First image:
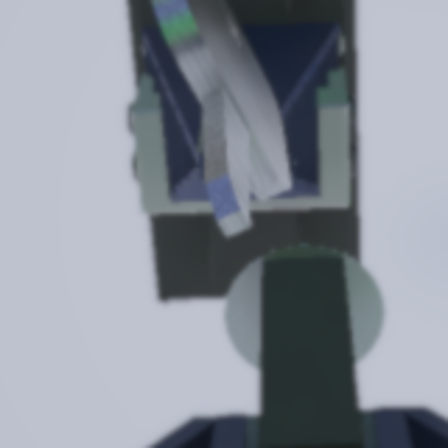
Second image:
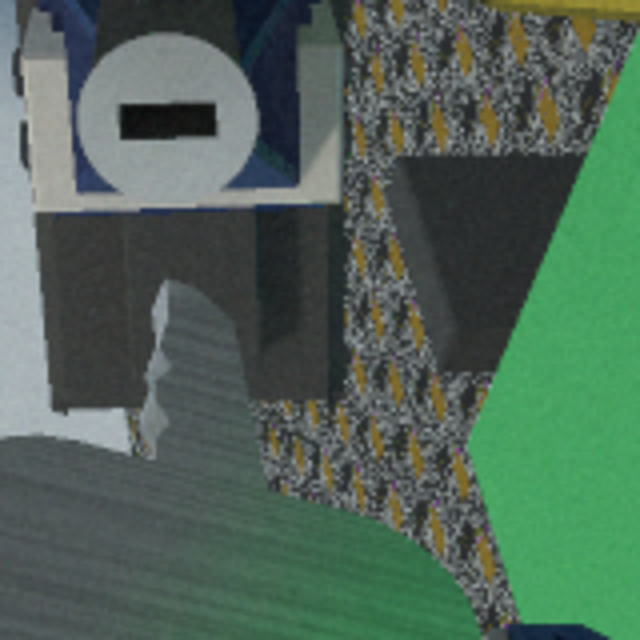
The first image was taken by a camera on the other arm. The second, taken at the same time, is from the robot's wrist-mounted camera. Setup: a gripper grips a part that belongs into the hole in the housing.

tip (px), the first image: (233, 223)
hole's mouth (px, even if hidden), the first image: (305, 315)
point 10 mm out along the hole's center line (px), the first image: (302, 253)
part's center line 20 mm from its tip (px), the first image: (226, 122)
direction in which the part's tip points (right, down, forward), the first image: [0.15, 0.51, -0.84]
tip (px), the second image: (173, 298)
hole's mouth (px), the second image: (167, 121)
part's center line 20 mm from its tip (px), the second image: (201, 483)
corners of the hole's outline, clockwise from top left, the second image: (117, 104), (216, 101), (217, 137), (119, 140)
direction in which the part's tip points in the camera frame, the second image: [-0.14, -0.51, 0.85]
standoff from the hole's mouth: 15.8 mm
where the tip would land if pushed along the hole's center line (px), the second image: (172, 200)
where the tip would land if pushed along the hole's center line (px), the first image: (227, 318)

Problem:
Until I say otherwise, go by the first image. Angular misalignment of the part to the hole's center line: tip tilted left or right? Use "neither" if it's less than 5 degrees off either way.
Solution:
neither

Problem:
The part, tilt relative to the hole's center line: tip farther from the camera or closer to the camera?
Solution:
farther

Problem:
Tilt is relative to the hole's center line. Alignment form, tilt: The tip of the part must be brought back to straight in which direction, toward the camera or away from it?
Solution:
The tip must be brought back 4° toward the camera.

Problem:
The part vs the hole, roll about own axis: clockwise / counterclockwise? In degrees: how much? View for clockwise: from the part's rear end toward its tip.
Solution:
23 degrees clockwise

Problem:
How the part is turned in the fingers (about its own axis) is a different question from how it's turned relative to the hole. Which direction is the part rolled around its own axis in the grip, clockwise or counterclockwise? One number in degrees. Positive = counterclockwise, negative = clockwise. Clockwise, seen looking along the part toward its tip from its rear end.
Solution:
-23

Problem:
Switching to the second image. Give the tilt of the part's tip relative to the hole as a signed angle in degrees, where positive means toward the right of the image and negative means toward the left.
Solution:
-4°

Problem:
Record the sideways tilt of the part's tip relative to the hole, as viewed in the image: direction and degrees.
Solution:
Left, 4°
